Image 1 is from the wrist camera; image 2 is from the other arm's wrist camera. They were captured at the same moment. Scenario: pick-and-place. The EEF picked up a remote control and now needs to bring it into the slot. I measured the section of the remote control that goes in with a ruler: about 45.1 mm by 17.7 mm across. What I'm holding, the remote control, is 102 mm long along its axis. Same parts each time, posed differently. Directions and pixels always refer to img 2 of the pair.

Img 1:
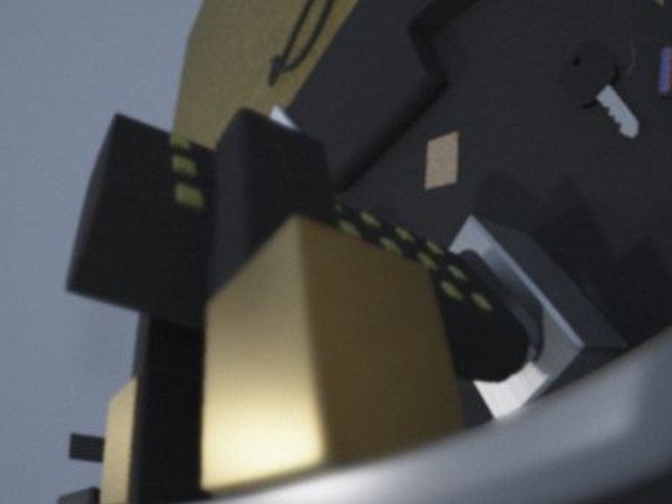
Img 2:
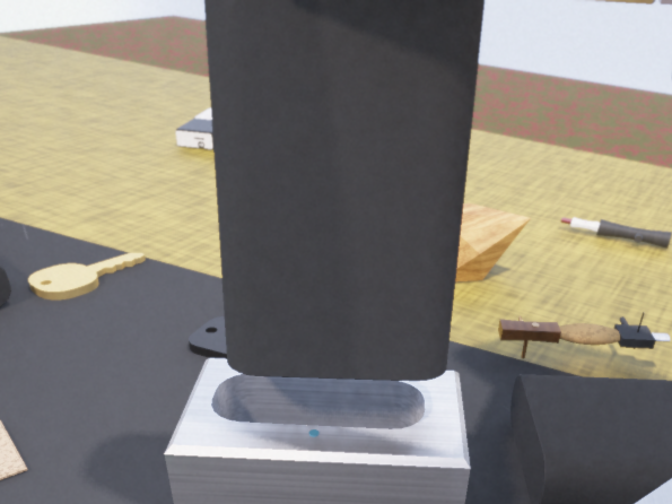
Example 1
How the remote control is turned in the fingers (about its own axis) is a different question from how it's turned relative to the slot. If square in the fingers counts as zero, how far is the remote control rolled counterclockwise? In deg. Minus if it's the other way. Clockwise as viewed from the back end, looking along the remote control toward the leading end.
21.2
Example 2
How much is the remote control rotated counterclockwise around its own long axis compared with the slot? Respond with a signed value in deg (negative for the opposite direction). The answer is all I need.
3.0
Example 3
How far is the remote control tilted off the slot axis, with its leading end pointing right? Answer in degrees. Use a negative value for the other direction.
-0.9
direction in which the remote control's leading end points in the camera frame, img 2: [-0.06, 0.88, 0.48]
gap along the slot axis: 10 mm

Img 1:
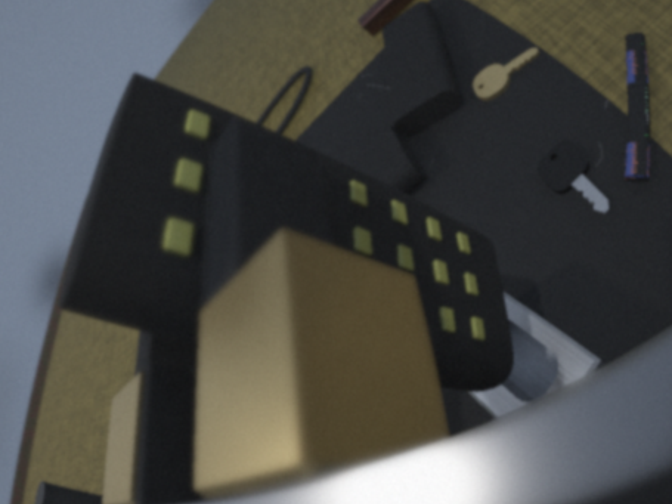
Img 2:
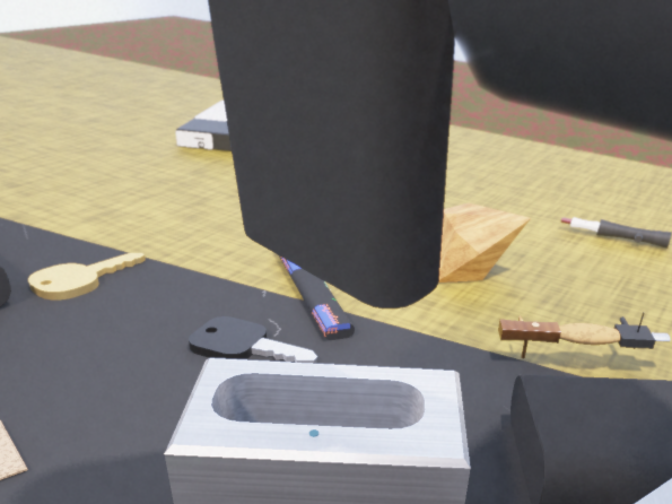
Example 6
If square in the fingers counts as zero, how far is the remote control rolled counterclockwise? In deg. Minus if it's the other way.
-8.9
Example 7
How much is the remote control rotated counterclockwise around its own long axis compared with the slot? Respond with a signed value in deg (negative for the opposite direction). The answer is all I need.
-41.4
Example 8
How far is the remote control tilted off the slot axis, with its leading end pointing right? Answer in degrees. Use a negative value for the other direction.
3.1
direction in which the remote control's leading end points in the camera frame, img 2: [-0.02, 0.71, 0.70]
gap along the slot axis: 31 mm
